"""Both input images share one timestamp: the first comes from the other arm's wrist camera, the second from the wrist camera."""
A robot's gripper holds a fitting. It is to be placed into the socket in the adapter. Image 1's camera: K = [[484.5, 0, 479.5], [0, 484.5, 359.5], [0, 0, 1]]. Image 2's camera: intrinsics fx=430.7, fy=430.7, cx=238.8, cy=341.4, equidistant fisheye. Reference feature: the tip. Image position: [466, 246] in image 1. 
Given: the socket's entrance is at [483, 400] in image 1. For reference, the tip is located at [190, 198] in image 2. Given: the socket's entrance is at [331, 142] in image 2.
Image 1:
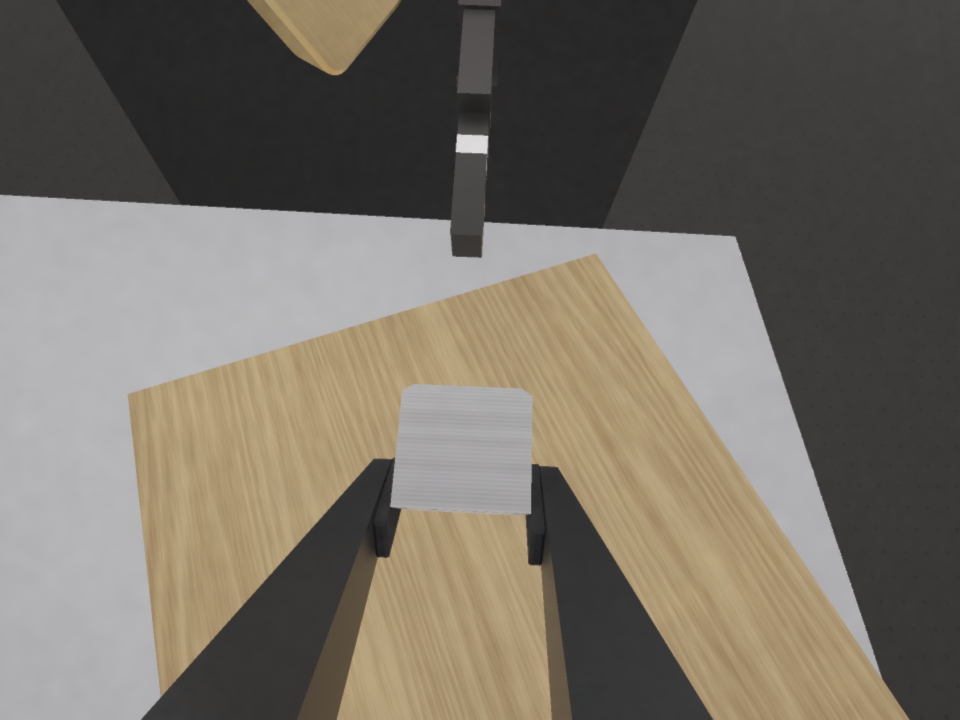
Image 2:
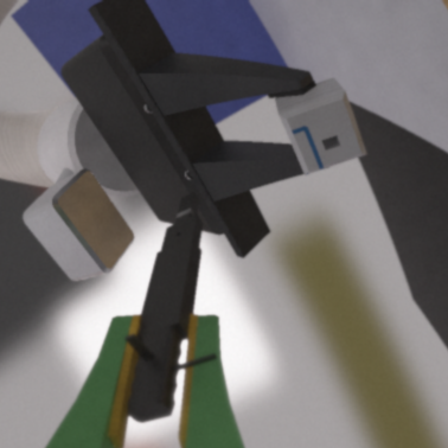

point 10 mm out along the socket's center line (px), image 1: [486, 345]
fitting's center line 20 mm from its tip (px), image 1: [476, 85]
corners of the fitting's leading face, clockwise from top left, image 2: [181, 197], [194, 191], [199, 200], [186, 205]
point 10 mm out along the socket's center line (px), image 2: [337, 157]
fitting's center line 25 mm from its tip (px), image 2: [179, 250]
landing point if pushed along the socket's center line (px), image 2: [192, 190]
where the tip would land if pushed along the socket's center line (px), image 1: [463, 293]

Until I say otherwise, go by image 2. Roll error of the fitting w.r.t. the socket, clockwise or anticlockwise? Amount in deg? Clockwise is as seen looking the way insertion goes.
1° anticlockwise

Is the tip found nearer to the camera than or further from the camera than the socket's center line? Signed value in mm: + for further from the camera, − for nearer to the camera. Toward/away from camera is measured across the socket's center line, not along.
12.2

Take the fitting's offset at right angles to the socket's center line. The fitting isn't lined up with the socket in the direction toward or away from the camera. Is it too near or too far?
Too far

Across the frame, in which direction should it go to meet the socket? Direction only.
right

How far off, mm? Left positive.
39.0 mm

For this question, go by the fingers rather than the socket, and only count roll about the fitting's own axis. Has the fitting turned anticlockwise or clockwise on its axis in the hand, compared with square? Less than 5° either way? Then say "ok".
anticlockwise
